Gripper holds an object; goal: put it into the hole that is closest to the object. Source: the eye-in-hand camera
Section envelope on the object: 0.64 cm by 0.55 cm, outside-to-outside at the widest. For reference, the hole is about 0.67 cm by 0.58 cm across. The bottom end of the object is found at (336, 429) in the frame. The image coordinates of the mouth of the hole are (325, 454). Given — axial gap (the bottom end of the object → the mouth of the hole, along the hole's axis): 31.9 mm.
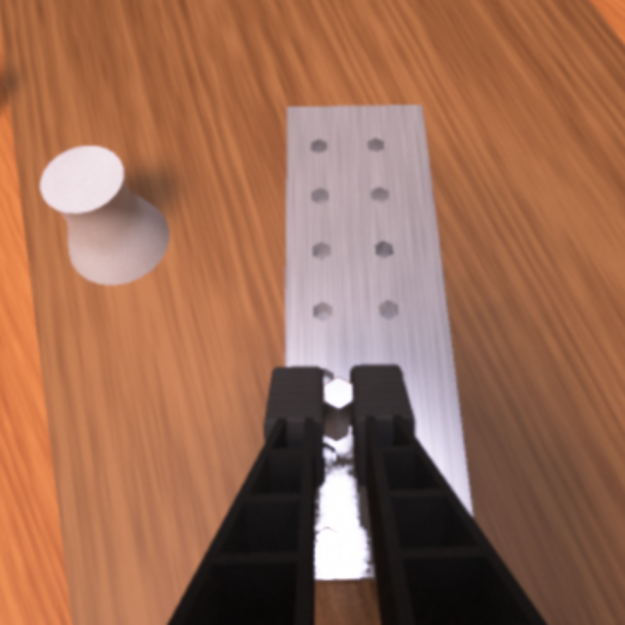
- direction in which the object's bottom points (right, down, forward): [-0.01, 0.47, 0.88]
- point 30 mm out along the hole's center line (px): (325, 430)
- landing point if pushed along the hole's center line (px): (334, 454)
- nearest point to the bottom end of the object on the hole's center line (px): (325, 428)
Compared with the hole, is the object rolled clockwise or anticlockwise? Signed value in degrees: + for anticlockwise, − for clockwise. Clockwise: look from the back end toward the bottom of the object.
0
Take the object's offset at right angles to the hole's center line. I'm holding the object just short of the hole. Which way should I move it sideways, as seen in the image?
Left.
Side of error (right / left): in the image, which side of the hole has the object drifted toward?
Right
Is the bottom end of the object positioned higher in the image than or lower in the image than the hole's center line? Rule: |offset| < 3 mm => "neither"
neither
